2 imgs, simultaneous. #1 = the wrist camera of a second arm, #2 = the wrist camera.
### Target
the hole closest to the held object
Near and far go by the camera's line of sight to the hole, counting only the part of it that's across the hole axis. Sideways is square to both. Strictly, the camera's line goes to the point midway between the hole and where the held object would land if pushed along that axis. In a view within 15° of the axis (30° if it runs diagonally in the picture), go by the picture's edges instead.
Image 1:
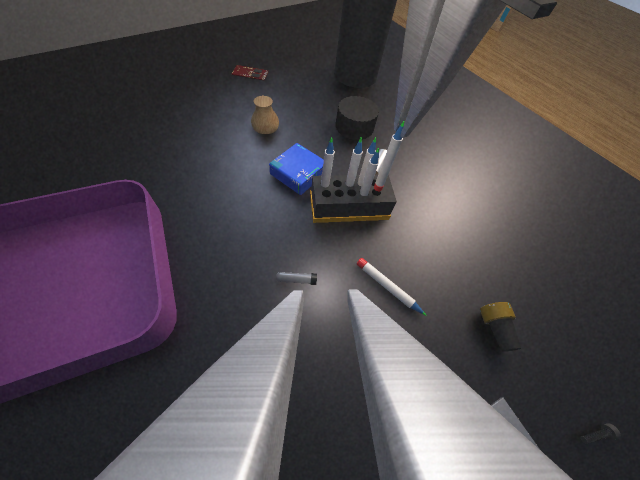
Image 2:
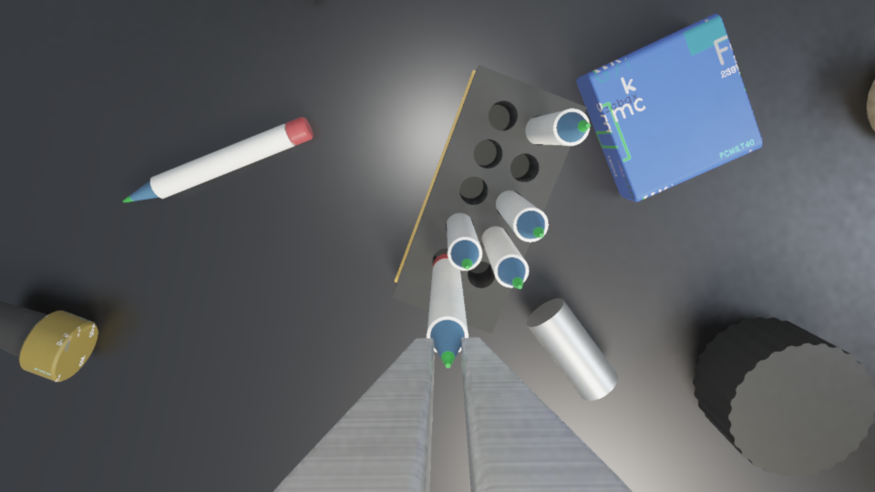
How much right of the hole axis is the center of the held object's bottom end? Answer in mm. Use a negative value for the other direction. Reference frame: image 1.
0.1

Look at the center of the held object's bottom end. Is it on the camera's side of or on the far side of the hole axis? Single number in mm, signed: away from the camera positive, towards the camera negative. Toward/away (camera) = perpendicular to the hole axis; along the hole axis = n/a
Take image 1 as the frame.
0.1

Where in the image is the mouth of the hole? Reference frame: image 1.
(376, 192)

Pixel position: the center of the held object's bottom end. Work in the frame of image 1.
(377, 188)

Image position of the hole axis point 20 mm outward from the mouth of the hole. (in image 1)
(381, 180)

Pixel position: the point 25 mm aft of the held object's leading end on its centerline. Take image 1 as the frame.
(383, 172)

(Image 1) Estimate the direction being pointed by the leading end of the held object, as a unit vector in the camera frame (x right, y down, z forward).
[-0.08, 0.51, 0.85]

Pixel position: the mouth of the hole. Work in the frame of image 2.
(446, 261)

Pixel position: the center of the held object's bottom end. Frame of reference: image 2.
(446, 266)

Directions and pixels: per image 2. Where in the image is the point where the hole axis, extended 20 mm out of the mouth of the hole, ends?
(446, 275)

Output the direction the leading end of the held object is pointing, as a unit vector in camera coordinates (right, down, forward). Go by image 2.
[0.01, -0.20, 0.98]

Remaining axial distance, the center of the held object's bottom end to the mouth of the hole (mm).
6.2 mm

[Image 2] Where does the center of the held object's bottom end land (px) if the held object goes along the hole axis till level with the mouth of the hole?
(446, 262)

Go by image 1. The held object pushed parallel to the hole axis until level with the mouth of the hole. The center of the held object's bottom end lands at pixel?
(376, 192)
